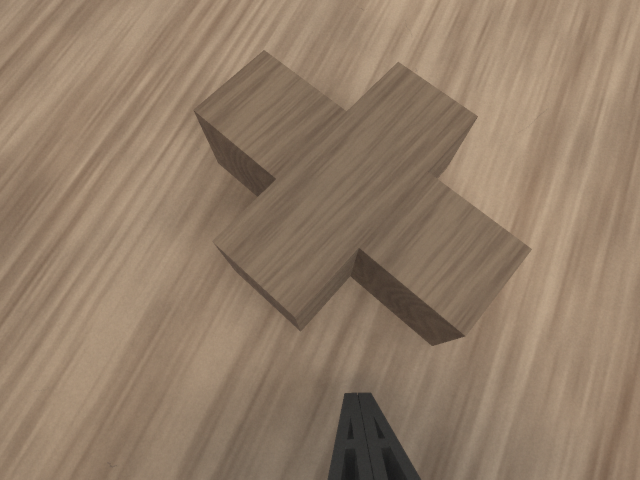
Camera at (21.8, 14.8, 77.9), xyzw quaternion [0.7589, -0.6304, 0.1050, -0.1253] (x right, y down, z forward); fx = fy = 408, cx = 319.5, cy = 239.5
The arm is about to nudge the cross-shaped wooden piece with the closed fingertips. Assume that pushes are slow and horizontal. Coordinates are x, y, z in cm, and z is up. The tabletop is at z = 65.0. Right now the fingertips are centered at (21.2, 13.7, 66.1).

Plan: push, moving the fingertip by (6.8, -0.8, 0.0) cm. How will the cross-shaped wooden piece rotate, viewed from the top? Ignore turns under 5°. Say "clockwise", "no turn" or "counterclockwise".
counterclockwise

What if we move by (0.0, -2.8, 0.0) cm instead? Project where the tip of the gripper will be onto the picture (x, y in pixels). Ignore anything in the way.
(462, 428)

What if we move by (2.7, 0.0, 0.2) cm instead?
(374, 307)
